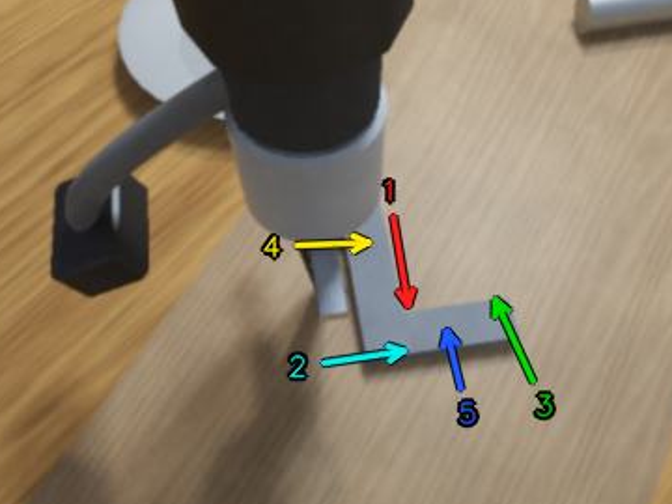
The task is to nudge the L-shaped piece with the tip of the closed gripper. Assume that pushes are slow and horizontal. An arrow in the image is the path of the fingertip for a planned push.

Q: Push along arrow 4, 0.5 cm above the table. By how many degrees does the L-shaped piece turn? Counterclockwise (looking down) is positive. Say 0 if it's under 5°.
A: -13
